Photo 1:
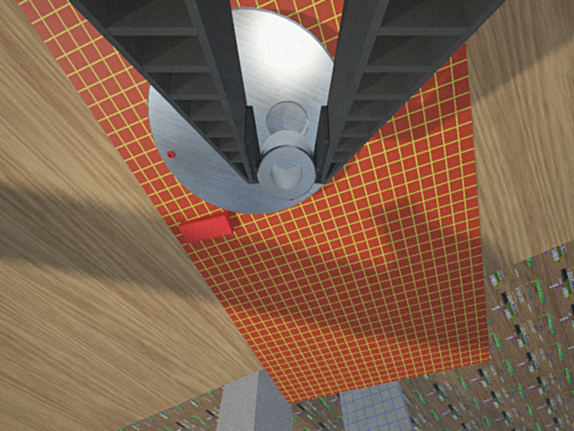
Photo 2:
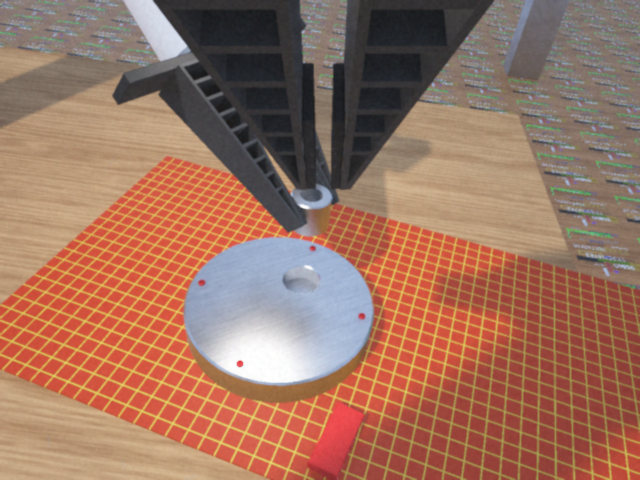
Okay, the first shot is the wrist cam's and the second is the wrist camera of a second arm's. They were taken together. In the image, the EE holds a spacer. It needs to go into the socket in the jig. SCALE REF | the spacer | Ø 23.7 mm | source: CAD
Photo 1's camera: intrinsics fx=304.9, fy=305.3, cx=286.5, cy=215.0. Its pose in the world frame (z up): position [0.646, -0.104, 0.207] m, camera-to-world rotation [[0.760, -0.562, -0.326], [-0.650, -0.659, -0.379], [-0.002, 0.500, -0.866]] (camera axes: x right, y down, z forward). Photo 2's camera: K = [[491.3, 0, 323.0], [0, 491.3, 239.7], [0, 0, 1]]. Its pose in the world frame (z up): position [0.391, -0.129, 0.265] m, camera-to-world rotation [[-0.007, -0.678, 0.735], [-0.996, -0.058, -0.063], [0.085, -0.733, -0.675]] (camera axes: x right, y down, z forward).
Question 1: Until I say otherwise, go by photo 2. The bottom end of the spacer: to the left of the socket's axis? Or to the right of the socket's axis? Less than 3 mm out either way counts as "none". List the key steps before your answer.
Leading end at (309, 223), socket at (301, 279)
Gap along the axis ≈ 51.3 mm
Pushed straight in, it lands at (304, 280)
Its miss has a component of 2.9 px right
Scale that way ≈ 1.49 px/mm
Offset = 2.9 / 1.49 = 1.9 mm
=> none
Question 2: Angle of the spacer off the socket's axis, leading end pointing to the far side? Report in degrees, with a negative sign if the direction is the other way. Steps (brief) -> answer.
Leading end at (309, 223)
20 mm back along its center line: (311, 197)
If it were straight, that would be at (311, 196)
The difference has a component of 0.1 px to the near side
At about 1.07 px/mm, that's 0.1 / 1.07 = 0.1 mm
Its back end leans asin(0.1 / 20) = 0° that way
=> 0
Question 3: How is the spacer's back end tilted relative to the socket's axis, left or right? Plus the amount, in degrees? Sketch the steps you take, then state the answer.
Leading end at (309, 223)
20 mm back along its center line: (311, 197)
If it were straight, that would be at (311, 196)
The difference has a component of 0.2 px right
At about 1.74 px/mm, that's 0.2 / 1.74 = 0.1 mm
Its back end leans asin(0.1 / 20) = 0° that way
=> 0°
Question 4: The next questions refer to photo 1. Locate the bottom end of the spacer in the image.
(287, 156)
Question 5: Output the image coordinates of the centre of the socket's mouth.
(287, 123)
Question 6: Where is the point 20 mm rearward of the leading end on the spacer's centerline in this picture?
(286, 172)
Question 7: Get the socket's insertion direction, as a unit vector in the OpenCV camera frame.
[0.00, -0.50, 0.87]
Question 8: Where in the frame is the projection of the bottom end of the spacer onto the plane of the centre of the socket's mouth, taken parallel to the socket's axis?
(287, 127)
